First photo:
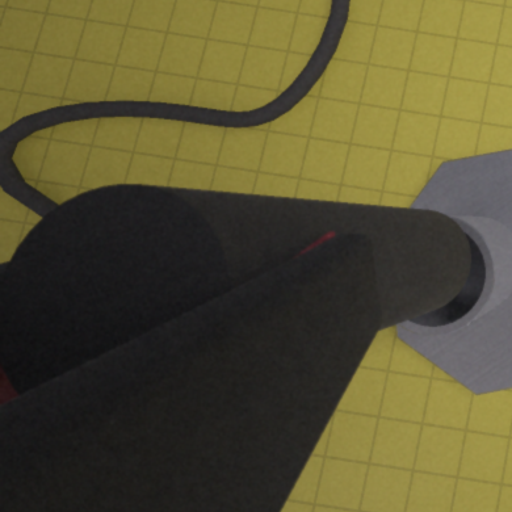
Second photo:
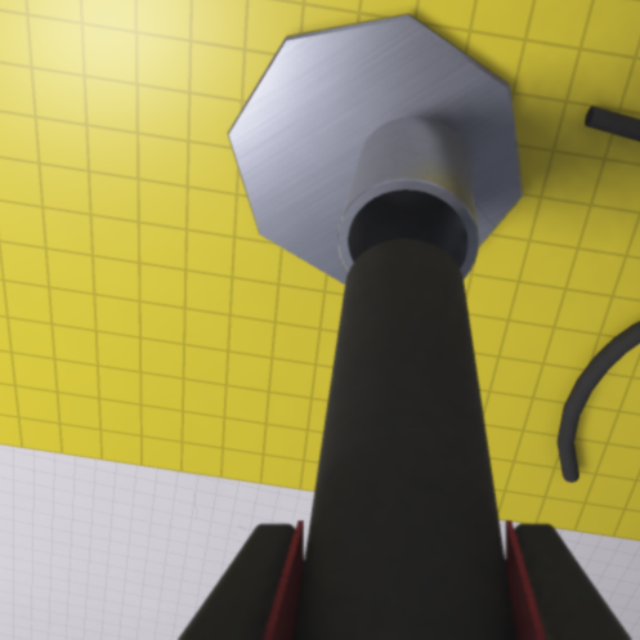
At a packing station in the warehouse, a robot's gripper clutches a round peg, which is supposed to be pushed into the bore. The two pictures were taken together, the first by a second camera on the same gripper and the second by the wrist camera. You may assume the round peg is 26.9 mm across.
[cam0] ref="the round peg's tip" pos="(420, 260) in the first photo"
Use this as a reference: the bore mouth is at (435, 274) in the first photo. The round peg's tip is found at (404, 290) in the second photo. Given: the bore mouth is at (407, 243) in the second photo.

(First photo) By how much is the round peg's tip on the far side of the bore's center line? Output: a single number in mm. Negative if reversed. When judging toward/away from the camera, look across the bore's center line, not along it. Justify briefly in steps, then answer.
The first photo: tip at (420, 260), bore at (435, 274)
The second photo: tip at (404, 290), bore at (407, 243)
Let g be the gap along the axis, d the offset away from the first photo's camera, and s the offset downward in the first photo
s ≈ -4.7 mm
In the first photo it looks 2.6 mm out along the axis: 0.32 g + 0.95 d + 0.04 s = 2.6
In the second photo it looks 10.5 mm out along the axis: 0.51 g - 0.26 d - 0.82 s = 10.5
Solving: g = 12.4 mm, d = -1.2 mm
Final answer: -1.2

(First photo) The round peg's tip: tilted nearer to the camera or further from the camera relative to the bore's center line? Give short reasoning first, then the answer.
If it were straight, the round peg would be seen about 20° from end-on
It's seen about 22° from end-on
Its back end leans 22 - 20 = 2° further from the camera, so its tip points nearer to the camera
Final answer: nearer

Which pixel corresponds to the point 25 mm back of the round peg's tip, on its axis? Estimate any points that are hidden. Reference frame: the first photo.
(374, 266)

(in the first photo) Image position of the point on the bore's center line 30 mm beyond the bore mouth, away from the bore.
(391, 287)

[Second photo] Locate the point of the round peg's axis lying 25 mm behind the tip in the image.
(404, 369)

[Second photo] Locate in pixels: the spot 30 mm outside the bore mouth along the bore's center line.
(401, 322)

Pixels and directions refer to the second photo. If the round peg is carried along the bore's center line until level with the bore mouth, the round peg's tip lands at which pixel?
(407, 261)

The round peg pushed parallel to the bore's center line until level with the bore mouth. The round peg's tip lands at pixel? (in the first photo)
(436, 257)
